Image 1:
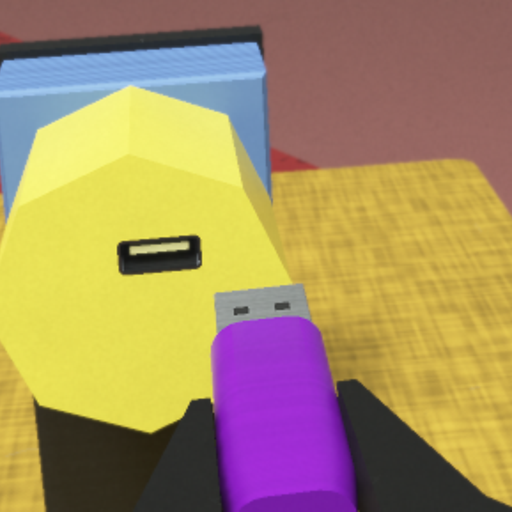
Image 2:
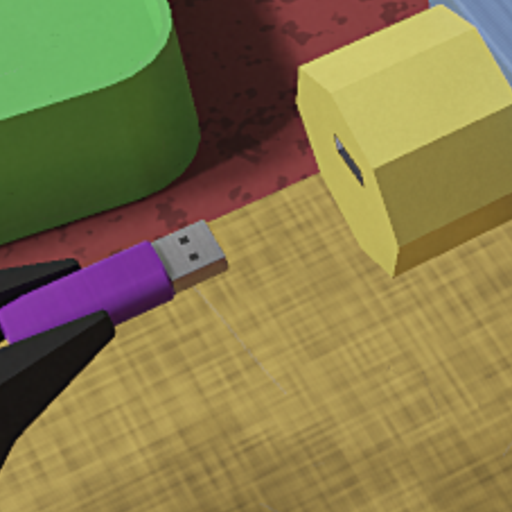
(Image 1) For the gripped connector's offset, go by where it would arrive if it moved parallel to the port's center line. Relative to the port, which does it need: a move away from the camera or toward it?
away
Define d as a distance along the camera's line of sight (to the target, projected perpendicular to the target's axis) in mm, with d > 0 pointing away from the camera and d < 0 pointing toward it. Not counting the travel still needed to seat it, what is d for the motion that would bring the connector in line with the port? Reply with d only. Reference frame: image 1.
9
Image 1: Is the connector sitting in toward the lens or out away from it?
in
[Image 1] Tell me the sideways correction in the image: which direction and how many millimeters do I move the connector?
Left, 14 mm
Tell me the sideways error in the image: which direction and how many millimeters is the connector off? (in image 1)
Right, 14 mm
